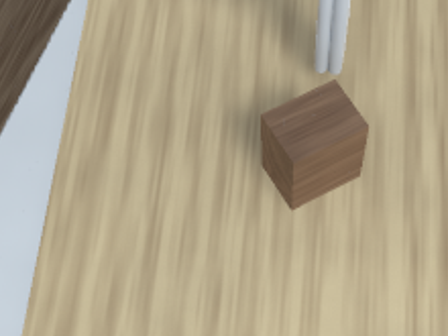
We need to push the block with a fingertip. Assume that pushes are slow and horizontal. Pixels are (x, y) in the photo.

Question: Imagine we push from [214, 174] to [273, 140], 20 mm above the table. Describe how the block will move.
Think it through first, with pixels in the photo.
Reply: In the photo, it goes mostly right.
The center of mass is at [312, 146].
The push's line passes above the center of mass.
Pushing right, above the center of mass, turns it clockwise.
Answer: It slides, and turns clockwise by about 25° (seen from above).
